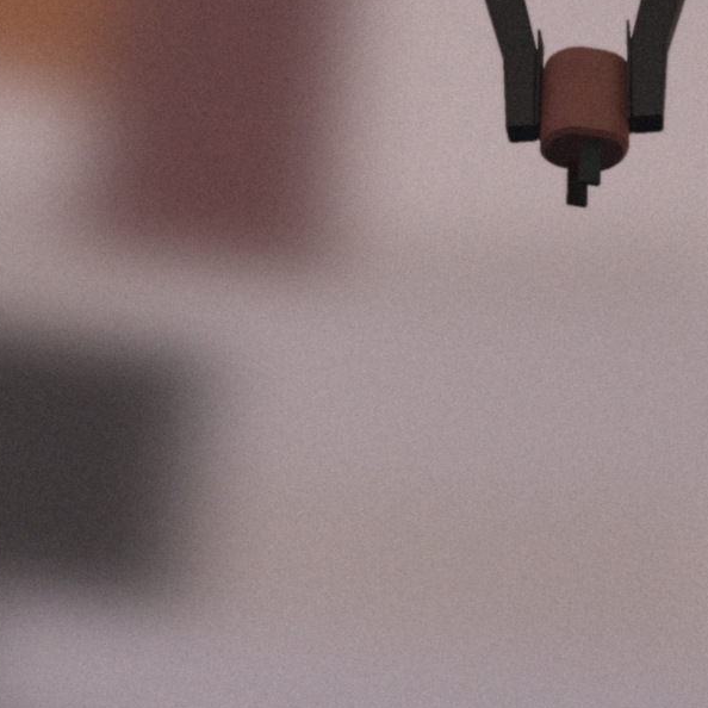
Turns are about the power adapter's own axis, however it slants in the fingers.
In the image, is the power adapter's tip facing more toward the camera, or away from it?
toward
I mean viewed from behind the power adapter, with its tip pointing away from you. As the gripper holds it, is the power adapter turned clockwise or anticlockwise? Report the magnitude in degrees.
anticlockwise, 23 degrees
